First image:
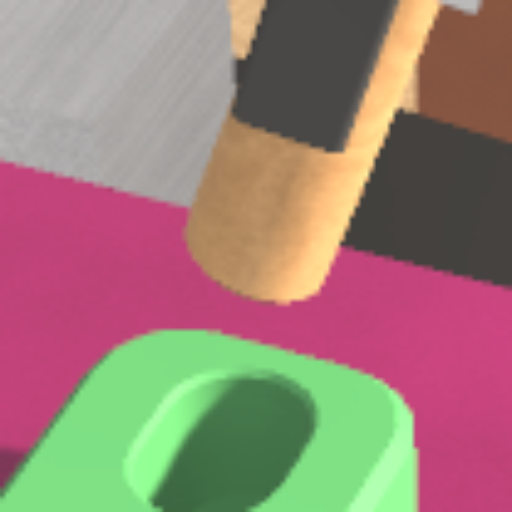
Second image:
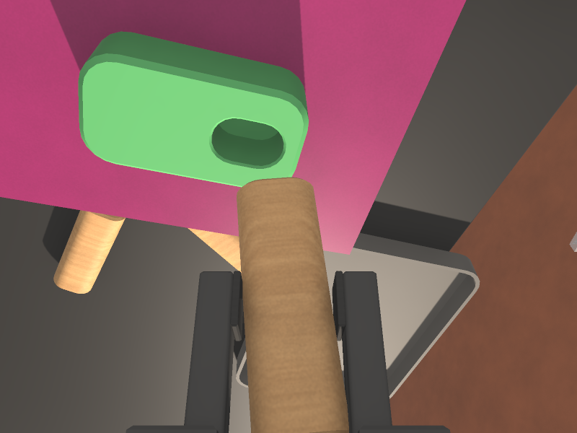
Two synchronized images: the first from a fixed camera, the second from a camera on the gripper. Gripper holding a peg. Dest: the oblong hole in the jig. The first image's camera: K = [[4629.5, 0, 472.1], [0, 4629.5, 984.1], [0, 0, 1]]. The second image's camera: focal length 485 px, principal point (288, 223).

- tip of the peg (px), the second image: (275, 190)
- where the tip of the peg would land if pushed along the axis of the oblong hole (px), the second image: (274, 152)

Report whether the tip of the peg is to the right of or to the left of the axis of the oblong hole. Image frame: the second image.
right

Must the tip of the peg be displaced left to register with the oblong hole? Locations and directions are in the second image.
yes
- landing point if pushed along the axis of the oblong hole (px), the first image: (268, 392)
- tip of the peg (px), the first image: (258, 240)

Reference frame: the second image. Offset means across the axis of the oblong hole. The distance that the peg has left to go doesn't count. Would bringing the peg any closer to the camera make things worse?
No
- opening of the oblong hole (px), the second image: (247, 144)
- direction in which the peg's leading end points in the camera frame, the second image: [-0.10, -0.87, 0.49]
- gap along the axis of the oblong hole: 21 mm

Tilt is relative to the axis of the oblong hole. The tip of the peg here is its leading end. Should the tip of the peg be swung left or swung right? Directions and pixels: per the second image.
It should be swung right.

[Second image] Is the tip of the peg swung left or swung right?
It's swung left.
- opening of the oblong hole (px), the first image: (222, 441)
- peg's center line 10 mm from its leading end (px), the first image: (287, 166)

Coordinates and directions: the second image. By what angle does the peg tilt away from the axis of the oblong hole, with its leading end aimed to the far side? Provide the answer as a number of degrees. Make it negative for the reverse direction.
-20.1

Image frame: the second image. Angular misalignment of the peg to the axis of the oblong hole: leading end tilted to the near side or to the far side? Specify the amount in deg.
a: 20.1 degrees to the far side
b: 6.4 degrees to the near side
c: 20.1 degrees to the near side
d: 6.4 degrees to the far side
c
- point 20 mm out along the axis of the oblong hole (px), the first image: (211, 296)

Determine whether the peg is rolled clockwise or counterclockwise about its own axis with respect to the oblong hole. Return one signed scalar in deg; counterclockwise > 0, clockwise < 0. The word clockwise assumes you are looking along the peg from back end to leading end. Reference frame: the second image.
14.0

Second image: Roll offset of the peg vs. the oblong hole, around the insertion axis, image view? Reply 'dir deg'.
ccw 14.0
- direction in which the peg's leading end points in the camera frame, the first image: [-0.34, 0.65, 0.68]
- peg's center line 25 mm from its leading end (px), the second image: (283, 267)
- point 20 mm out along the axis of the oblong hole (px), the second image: (245, 179)

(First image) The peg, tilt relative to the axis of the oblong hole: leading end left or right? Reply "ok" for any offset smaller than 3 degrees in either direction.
left
